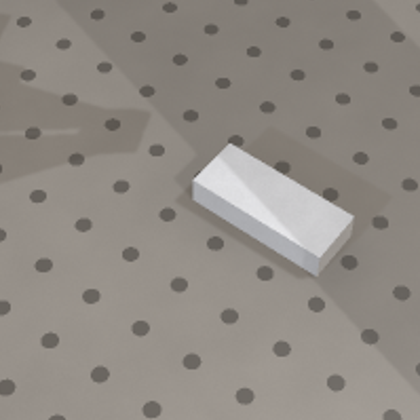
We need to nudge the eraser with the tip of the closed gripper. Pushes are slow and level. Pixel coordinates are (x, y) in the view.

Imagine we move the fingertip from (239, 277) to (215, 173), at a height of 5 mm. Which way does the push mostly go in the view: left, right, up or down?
up

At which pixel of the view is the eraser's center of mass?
(272, 208)

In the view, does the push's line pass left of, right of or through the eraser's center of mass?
Left of it

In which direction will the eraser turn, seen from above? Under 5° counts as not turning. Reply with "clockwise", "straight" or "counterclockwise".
clockwise
